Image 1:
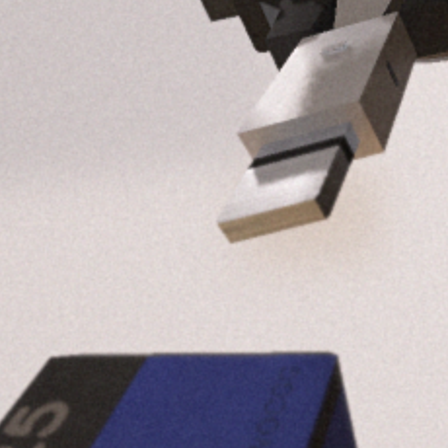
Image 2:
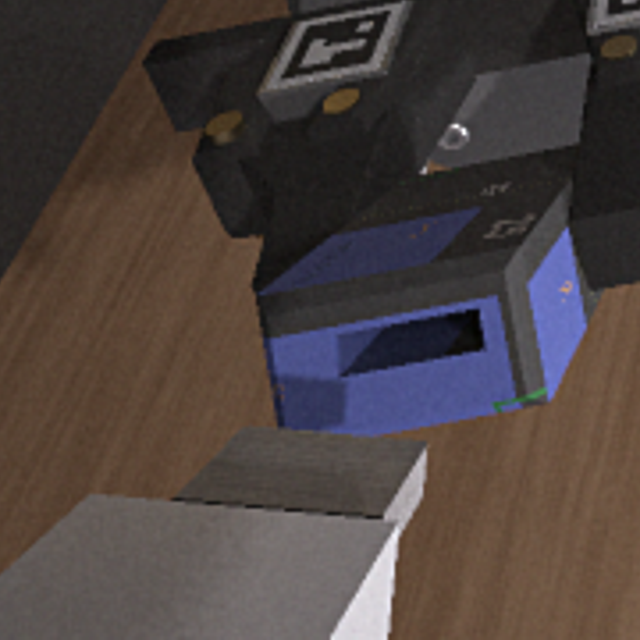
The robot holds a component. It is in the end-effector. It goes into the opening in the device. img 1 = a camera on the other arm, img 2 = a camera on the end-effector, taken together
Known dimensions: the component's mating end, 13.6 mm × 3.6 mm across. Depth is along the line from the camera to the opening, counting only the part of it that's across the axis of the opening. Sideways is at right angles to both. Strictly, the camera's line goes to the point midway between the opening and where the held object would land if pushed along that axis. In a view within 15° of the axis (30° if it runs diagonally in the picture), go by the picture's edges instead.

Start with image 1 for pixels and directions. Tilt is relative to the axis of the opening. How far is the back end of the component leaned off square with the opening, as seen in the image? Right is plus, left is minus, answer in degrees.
-2°
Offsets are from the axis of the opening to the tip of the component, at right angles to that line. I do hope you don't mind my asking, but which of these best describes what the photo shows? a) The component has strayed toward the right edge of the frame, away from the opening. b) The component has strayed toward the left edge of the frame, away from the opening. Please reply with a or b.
b
